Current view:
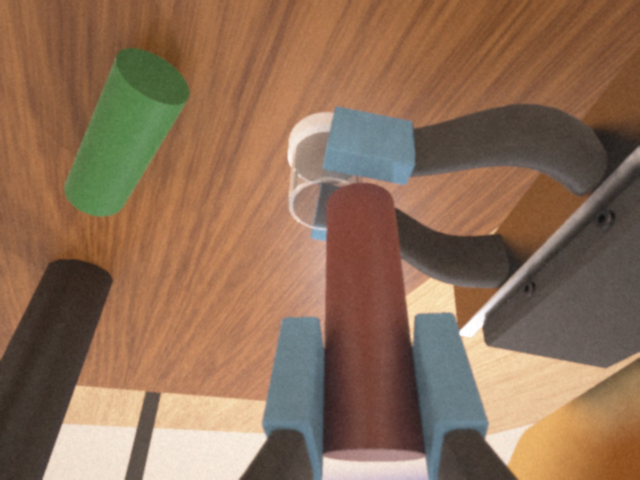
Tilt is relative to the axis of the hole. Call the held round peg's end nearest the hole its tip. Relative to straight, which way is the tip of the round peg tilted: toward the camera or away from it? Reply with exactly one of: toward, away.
toward

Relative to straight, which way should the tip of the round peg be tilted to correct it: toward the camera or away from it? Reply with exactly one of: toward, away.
away

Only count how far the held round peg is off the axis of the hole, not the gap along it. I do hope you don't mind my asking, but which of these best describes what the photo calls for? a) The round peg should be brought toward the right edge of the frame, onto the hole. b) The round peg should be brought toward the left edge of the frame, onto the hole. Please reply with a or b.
b

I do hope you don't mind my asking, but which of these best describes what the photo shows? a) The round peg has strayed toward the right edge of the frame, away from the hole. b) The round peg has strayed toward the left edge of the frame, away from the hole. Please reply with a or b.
a
